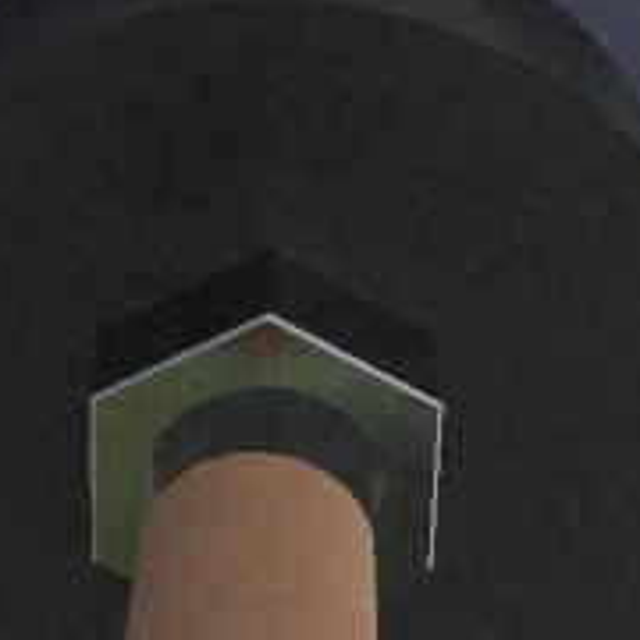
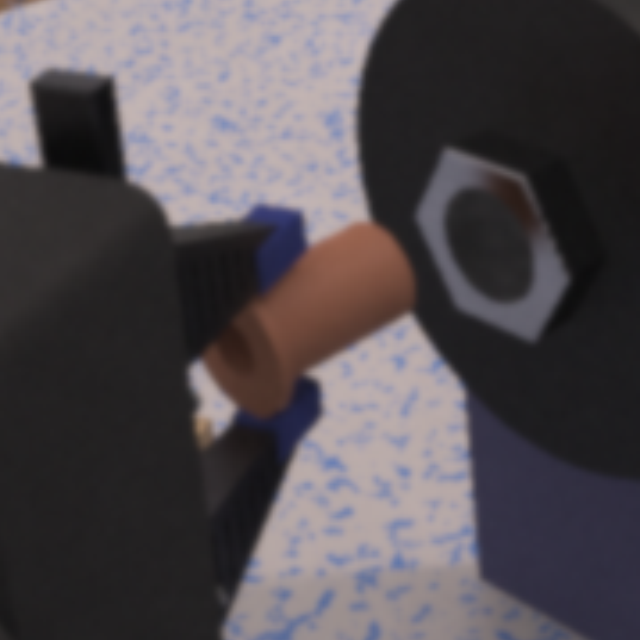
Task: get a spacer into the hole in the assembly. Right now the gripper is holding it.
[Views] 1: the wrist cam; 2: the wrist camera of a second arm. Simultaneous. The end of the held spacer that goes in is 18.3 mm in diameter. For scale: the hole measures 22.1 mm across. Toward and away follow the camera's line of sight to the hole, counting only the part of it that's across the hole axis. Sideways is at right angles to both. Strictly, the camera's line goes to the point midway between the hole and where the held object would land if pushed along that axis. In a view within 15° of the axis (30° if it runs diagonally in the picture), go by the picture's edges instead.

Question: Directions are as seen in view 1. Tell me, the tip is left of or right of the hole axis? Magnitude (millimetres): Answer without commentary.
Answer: Left, 0.4 mm

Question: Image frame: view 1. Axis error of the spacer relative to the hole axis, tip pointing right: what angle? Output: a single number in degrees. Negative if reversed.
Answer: 1

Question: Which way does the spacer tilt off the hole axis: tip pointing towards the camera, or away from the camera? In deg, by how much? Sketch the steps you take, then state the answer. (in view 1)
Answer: If it were straight, the spacer would be seen about 44° from end-on
It's seen about 43° from end-on
Its tail end leans 44 - 43 = 1° towards the camera, so its tip points away from the camera
Answer: Away, 1°

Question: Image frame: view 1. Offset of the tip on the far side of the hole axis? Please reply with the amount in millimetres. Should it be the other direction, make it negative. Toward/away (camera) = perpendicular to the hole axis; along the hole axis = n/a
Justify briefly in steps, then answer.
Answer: View 1: tip at (257, 551), hole at (264, 487)
View 2: tip at (378, 269), hole at (488, 246)
Let g be the gap along the axis, d the offset away from view 1's camera, and s the offset to the right in view 1
s ≈ -0.4 mm
In view 1 it looks 4.5 mm out along the axis: 0.67 g + 0.74 d = 4.5
In view 2 it looks 18.4 mm out along the axis: 0.79 g - 0.48 d - 0.37 s = 18.4
Solving: g = 17.3 mm, d = -9.6 mm
Answer: -9.6
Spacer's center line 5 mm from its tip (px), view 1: (254, 602)
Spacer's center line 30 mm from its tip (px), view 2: (242, 344)
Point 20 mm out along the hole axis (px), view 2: (405, 291)
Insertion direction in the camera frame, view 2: [0.71, -0.36, 0.60]
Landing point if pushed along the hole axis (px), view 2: (449, 232)
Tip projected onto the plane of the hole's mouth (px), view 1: (262, 400)

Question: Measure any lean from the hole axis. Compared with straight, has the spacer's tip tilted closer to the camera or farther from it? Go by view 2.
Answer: Closer to the camera.

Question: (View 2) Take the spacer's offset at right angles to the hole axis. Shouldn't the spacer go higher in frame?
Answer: No
